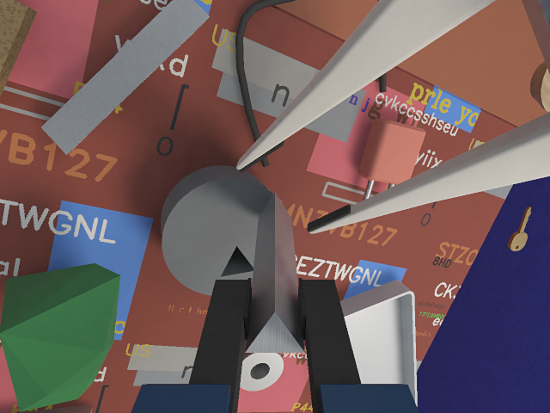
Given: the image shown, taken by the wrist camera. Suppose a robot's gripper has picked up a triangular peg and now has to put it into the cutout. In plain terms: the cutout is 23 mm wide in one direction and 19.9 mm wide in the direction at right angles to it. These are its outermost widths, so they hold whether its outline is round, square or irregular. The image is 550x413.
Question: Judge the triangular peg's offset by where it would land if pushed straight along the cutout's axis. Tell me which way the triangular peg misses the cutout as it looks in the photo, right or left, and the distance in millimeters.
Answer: Right, 23 millimeters
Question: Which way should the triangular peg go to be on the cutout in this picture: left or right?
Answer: left
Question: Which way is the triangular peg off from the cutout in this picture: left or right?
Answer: right
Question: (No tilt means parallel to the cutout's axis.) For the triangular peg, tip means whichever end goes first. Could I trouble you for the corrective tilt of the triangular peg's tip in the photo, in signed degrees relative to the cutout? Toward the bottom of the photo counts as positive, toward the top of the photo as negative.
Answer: +4°
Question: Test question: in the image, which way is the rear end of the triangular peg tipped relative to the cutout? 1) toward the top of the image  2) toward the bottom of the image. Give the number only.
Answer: 2
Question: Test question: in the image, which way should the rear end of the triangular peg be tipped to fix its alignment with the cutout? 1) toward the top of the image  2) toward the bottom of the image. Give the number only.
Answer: 1
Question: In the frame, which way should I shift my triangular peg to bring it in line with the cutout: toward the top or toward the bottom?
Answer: bottom
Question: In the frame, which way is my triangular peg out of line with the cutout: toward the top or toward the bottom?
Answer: top
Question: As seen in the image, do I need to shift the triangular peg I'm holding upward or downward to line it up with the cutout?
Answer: downward
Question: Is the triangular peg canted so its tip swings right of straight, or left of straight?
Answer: Right
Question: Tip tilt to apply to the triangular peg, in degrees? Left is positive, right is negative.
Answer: +18°
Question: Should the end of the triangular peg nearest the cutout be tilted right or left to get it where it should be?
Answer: left
